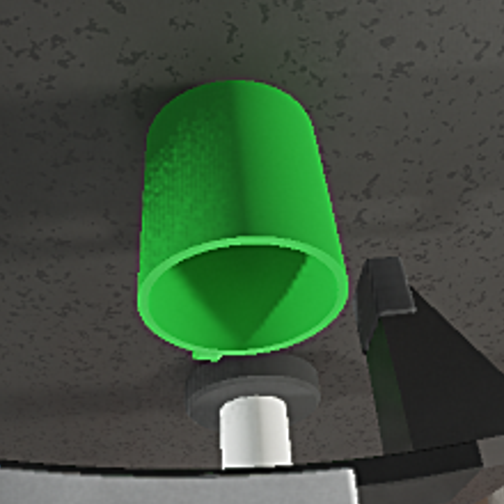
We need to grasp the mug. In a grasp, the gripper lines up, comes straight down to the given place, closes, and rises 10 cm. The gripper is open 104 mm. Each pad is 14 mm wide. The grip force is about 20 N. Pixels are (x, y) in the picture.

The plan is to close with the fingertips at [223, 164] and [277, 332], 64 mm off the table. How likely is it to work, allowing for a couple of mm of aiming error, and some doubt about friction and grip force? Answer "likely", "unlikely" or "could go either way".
likely
